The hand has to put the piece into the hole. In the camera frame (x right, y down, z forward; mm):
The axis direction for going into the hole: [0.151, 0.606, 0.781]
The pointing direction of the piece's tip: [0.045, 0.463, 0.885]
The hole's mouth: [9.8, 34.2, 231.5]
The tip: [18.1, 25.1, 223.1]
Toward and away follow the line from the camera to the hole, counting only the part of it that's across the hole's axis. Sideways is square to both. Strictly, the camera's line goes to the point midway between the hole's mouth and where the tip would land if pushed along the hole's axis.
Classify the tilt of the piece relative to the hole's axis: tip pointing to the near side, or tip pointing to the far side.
far side

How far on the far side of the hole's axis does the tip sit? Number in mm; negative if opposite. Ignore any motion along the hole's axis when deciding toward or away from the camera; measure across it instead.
0.6

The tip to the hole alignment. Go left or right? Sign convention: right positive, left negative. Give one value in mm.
-10.2

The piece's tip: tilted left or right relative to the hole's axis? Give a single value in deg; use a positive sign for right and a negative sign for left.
-4.5
